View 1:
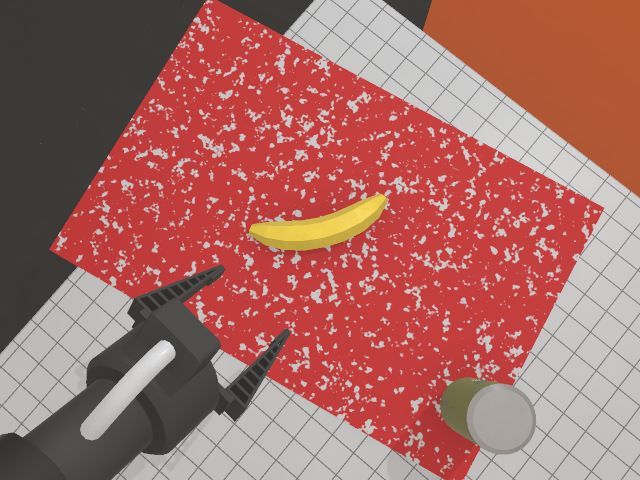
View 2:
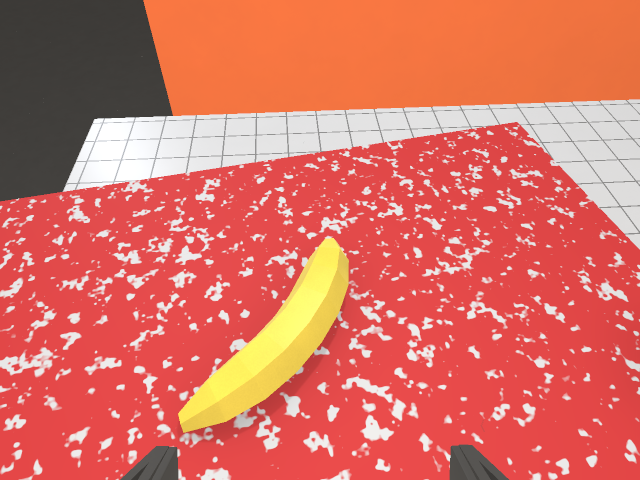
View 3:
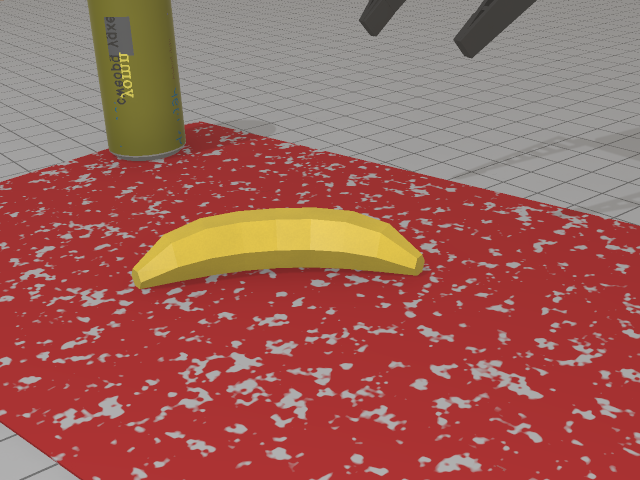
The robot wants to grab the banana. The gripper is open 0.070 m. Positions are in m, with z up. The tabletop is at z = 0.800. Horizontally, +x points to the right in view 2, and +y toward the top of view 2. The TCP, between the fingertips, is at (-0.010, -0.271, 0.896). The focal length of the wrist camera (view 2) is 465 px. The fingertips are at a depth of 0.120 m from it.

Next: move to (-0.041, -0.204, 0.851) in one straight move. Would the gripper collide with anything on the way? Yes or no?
No
